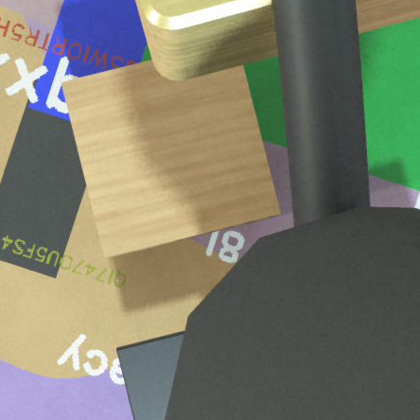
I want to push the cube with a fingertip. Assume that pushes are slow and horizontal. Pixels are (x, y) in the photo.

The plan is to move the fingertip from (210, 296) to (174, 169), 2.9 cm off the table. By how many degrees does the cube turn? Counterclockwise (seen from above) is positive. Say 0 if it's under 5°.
0
